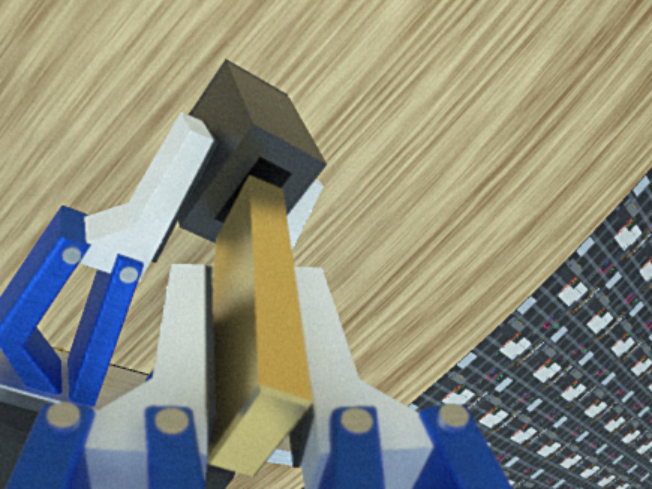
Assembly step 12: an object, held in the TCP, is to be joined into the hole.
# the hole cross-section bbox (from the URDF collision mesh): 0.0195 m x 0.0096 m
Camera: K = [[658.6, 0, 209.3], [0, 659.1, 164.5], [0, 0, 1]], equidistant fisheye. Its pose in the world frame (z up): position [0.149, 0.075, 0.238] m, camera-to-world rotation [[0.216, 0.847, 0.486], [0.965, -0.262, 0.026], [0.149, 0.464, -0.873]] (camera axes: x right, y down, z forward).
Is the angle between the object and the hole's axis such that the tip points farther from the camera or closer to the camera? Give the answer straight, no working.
farther
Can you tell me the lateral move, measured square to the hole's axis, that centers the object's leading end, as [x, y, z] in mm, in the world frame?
[-1.5, 2.1, 0.1]
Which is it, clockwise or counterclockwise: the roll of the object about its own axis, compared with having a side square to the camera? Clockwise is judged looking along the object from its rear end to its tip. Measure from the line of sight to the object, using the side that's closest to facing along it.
clockwise
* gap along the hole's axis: 4 mm
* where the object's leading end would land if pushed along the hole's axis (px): (245, 203)
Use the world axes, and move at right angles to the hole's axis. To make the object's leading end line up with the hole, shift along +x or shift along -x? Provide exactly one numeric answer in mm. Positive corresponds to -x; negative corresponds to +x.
1
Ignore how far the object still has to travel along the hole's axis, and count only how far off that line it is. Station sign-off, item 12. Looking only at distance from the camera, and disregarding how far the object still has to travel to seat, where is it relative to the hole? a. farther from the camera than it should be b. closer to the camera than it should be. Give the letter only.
a
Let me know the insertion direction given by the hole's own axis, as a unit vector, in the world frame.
[-0.03, 0.03, -1.00]
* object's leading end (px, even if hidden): (248, 213)
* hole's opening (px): (252, 196)
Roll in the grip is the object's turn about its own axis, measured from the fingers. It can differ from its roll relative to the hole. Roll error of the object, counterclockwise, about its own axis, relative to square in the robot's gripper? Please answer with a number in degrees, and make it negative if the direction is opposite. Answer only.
-21
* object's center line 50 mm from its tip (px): (254, 353)
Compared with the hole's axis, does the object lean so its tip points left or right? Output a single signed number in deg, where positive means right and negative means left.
7
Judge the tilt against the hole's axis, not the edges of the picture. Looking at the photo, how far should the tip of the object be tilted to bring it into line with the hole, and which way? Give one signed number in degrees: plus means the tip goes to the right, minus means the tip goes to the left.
-7°
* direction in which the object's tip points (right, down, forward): [0.03, -0.40, 0.91]
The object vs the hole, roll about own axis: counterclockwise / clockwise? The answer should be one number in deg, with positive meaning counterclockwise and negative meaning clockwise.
9
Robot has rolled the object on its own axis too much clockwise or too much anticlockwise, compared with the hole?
anticlockwise
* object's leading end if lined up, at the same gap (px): (256, 206)
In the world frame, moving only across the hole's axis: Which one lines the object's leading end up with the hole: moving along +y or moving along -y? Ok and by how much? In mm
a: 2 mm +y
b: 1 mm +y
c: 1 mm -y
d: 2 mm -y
a
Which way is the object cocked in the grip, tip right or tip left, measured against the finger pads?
right
